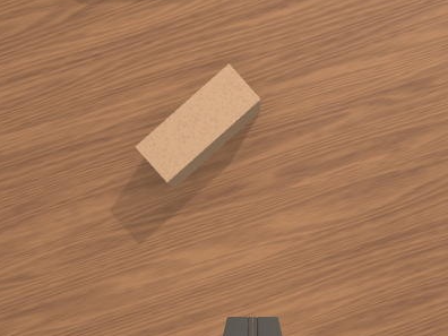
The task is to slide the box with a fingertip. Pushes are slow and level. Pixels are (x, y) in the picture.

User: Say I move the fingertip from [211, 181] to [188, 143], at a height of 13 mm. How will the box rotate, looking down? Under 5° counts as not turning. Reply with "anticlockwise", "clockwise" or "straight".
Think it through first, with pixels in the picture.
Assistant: In the picture, it goes mostly up.
The center of mass is at [200, 128].
The push's line passes left of the center of mass.
Pushing up, left of the center of mass, turns it clockwise.
Answer: clockwise
